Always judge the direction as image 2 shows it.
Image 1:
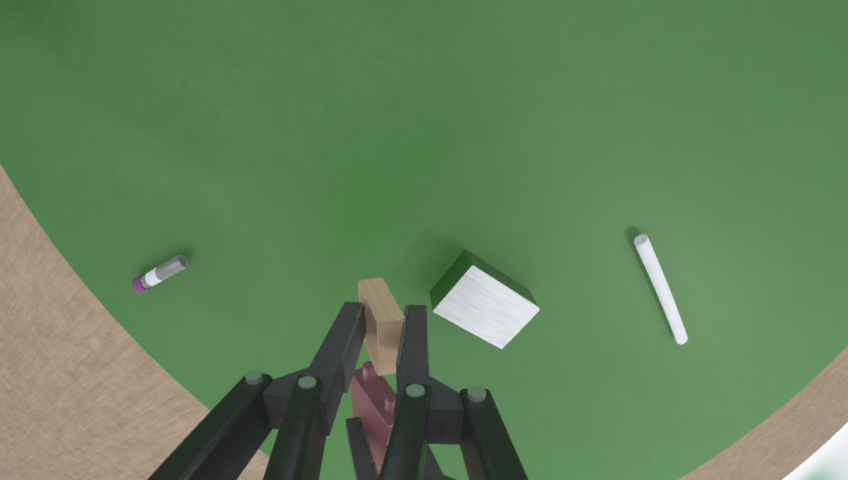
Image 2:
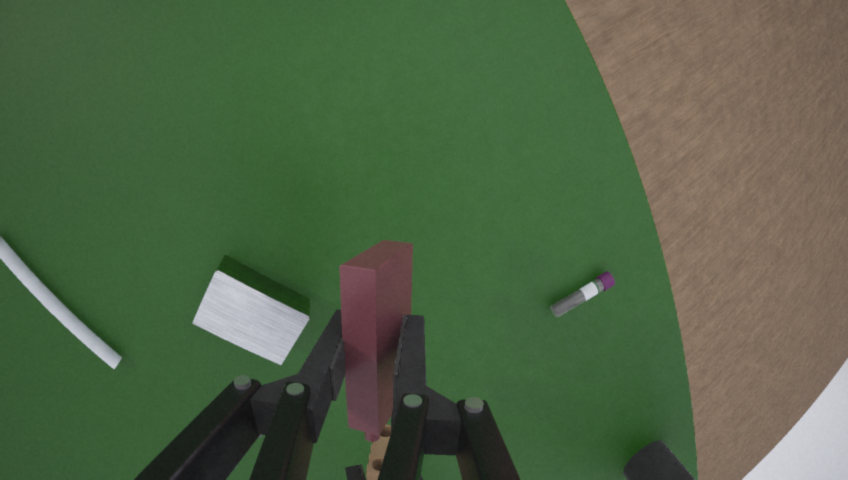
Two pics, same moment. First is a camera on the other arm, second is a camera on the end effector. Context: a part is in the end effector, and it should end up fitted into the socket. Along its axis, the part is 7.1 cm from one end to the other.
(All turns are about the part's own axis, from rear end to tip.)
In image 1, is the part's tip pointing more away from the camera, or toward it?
toward
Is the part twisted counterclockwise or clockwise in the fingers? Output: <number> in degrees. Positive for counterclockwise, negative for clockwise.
-15
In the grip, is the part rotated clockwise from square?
yes
